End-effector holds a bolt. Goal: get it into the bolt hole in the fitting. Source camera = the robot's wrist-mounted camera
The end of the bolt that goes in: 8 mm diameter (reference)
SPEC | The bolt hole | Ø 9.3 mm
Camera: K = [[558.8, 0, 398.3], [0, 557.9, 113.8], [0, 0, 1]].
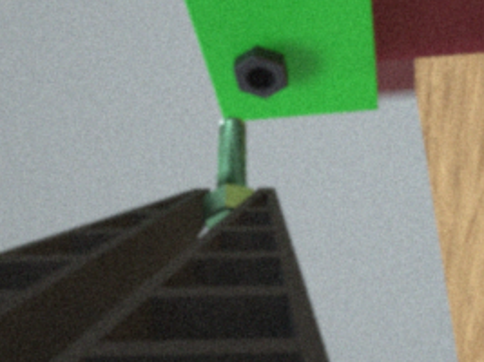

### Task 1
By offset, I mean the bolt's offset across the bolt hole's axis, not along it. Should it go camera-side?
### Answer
Yes.
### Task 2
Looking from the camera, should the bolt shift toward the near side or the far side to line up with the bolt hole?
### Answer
Near side
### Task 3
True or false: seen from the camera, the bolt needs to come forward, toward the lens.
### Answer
True
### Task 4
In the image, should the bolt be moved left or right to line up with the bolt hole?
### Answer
Right
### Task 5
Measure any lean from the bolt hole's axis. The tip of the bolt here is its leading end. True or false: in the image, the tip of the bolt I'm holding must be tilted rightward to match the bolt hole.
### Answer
True
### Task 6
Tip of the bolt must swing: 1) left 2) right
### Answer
2
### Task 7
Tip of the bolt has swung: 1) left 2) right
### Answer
1
